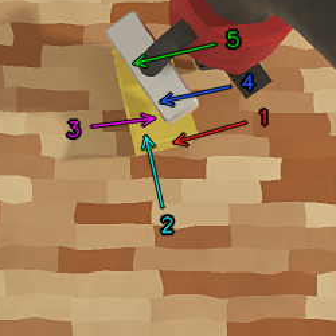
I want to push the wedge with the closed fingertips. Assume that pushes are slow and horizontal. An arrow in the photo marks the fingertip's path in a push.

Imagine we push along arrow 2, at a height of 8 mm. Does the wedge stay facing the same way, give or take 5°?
No
